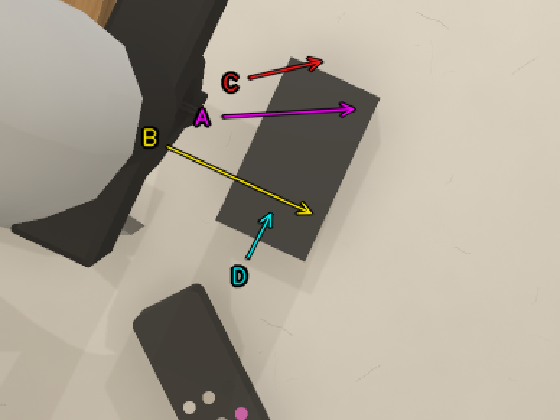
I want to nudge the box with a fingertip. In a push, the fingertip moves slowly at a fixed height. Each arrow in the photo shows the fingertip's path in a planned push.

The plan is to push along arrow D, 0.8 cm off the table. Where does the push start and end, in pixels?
From (247, 257) to (270, 214)

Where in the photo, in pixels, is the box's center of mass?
(300, 155)

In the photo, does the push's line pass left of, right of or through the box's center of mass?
Through it

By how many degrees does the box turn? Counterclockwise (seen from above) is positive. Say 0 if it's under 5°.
0
